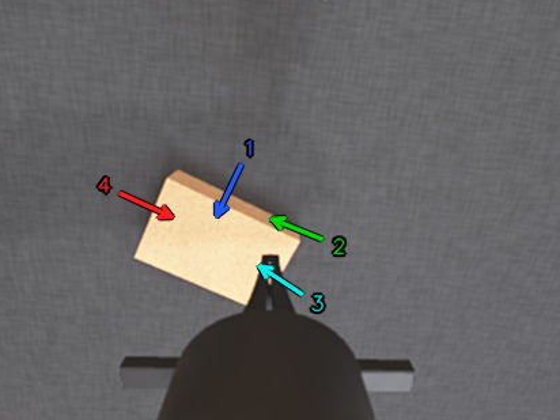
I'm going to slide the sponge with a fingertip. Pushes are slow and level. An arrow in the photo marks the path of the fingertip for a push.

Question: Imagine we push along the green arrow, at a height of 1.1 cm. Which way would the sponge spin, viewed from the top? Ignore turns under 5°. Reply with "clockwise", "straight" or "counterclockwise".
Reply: counterclockwise
